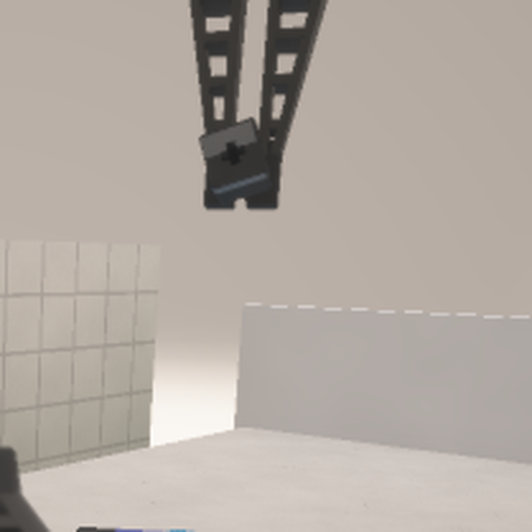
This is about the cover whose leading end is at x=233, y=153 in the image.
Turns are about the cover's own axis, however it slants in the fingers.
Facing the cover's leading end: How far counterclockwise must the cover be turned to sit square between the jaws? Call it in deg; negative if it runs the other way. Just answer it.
-19.1
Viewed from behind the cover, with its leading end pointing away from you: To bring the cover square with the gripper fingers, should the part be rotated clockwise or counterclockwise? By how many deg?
19.1 degrees counterclockwise
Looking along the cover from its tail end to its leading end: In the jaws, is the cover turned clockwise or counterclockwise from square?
Clockwise
